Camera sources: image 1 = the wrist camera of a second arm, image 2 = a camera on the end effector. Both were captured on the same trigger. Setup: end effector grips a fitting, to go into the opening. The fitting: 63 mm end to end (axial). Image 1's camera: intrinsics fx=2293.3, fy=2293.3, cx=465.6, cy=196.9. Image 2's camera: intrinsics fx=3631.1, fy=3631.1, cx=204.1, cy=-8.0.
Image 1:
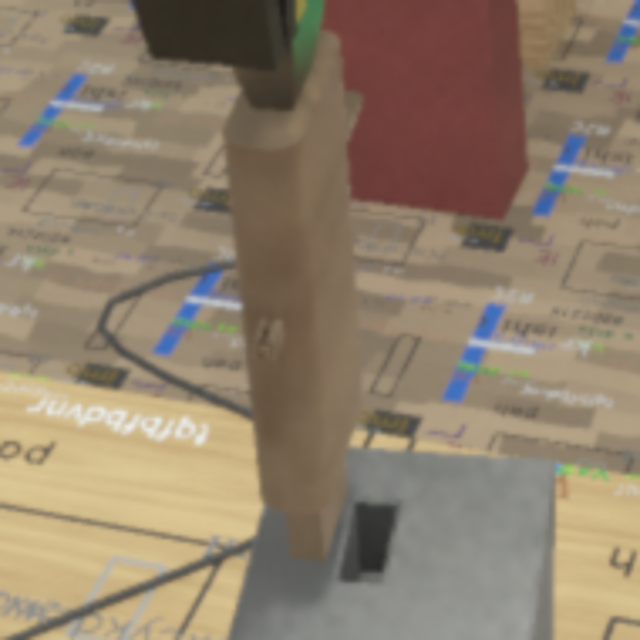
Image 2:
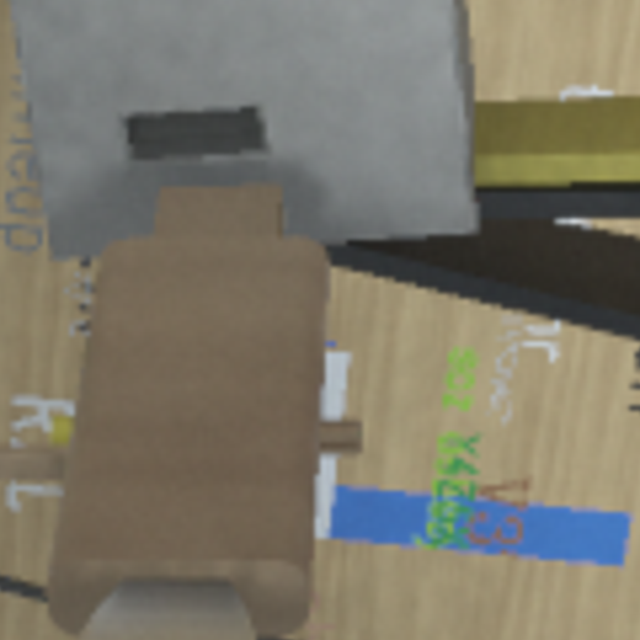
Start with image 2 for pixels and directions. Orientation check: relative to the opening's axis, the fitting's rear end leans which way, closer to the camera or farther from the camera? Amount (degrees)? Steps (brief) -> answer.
Tip at [222, 202]
30 mm back along its center line: [180, 574]
If it were straight, that would be at [183, 573]
The difference has a component of 1.3 px farther from the camera
At about 18.48 px/mm, that's 1.3 / 18.48 = 0.1 mm
Its rear end leans asin(0.1 / 30) = 0° that way
Answer: 0°
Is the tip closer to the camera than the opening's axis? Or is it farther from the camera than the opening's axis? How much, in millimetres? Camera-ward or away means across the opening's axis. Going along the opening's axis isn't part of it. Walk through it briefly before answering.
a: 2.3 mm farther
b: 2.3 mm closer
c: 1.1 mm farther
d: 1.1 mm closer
Image 2: tip at [222, 202], opening at [194, 137]
Image 1: tip at [319, 525], opening at [367, 538]
Let g be the gap along the axis, d the offset away from image 2's camera, and s the offset to the right in image 2
s ≈ 1.8 mm
In image 2 it looks 3.1 mm out along the axis: 0.52 g + 0.85 d - 0.01 s = 3.1
In image 1 it looks -2.8 mm across the axis (right is positive): -0.92 d - 0.4 s = -2.8
Solving: g = 2.3 mm, d = 2.3 mm
Answer: a
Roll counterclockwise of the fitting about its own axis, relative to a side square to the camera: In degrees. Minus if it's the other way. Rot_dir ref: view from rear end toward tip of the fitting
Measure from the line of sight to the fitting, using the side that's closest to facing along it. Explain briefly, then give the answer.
Across its tip, its midline runs from [161, 203] to [283, 201]
Square to the camera, that would run from [161, 195] to [283, 209]
So it's rolled about 9° counterclockwise
Answer: 9
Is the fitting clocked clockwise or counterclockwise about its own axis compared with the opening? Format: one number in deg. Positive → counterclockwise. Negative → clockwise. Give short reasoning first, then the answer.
Across its tip, its midline runs from [161, 203] to [283, 201]
Matched to the opening, that would run from [161, 206] to [283, 198]
So it's rolled about 3° clockwise
Answer: -3
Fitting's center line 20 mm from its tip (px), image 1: [297, 263]
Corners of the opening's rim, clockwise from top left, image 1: [355, 498], [397, 501], [381, 581], [337, 577]
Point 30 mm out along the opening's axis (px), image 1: [341, 137]
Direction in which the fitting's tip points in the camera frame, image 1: [0.02, 0.80, 0.60]
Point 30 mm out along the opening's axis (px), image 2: [151, 495]
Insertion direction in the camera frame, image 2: [0.06, -0.48, 0.87]
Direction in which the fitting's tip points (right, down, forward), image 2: [0.06, -0.48, 0.87]
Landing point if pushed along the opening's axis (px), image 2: [224, 179]
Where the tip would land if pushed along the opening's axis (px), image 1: [321, 550]
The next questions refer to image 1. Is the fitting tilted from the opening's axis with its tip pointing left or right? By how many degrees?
0°
